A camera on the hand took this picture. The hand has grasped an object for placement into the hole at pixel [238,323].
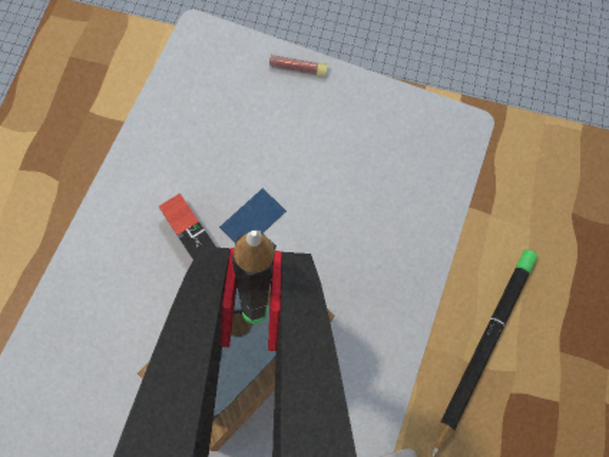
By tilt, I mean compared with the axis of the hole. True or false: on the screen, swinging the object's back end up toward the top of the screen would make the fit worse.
False
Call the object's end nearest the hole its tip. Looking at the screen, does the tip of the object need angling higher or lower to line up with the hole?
Lower
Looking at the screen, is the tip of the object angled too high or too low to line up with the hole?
Too high
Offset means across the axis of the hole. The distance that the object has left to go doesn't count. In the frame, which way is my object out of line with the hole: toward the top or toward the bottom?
bottom
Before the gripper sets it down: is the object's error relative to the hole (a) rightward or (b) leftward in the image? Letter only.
a
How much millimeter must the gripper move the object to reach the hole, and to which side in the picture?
6 mm to the left
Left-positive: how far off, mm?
-6 mm
